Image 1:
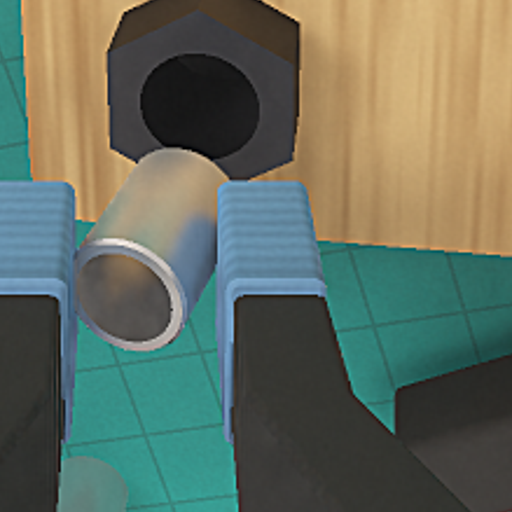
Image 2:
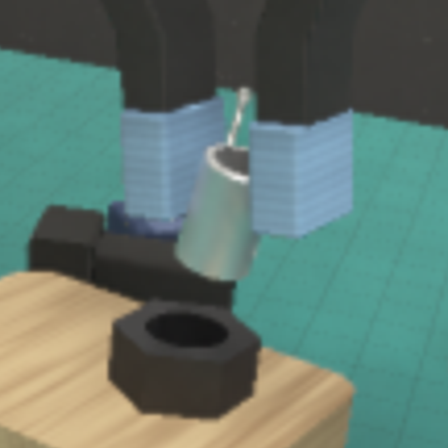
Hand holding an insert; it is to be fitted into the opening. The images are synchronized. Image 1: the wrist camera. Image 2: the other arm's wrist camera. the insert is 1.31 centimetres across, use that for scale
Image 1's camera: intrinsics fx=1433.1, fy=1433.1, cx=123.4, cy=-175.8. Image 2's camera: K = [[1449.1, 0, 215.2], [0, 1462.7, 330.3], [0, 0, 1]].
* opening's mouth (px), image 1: (199, 107)
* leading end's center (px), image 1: (183, 200)
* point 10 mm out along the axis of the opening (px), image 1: (187, 153)
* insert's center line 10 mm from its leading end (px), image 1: (152, 252)
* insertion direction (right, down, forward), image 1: [0.18, -0.32, 0.93]
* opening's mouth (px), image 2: (187, 329)
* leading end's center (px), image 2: (213, 259)
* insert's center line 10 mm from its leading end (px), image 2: (229, 206)
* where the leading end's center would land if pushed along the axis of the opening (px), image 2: (205, 320)
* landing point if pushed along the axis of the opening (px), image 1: (197, 147)

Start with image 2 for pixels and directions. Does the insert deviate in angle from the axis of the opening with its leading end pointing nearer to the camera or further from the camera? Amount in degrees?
further, 5°

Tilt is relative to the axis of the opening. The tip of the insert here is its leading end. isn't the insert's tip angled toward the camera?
no

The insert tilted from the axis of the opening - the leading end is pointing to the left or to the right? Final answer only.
left

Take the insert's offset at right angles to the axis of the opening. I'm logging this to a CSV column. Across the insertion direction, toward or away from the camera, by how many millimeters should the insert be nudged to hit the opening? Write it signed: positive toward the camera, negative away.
4.5

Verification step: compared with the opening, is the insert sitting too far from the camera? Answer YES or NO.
YES

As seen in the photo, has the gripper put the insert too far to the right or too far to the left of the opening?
It has put it too far to the right.

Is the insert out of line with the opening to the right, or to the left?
right
